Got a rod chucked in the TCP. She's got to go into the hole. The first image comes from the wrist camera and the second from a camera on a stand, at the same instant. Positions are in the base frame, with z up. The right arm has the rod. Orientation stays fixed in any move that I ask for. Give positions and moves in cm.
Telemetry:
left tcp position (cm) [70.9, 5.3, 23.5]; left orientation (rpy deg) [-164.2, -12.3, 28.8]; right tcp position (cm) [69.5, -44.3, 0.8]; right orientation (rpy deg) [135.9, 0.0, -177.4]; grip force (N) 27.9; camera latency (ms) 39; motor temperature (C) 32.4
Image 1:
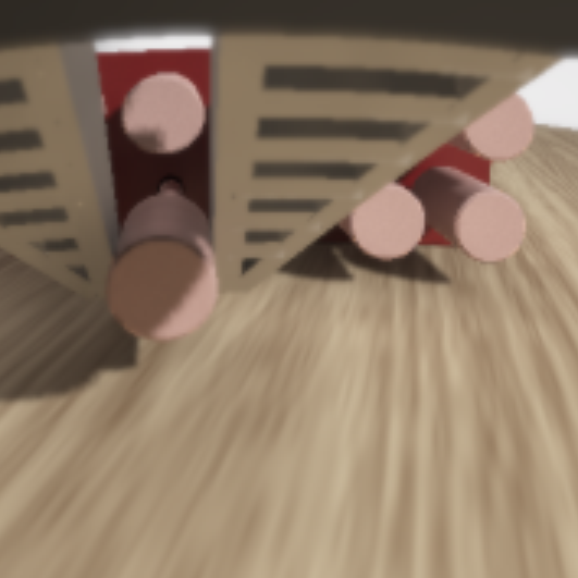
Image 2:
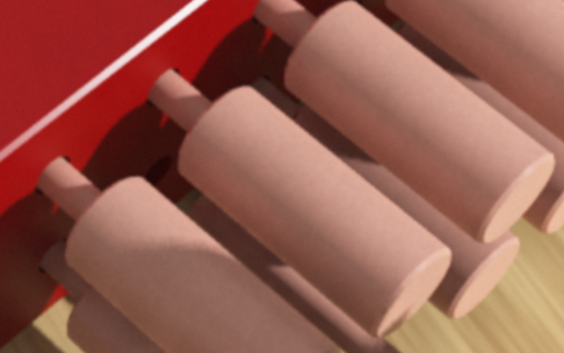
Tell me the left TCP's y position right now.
5.3 cm
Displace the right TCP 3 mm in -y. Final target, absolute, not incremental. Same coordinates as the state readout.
[69.5, -44.6, 0.8]
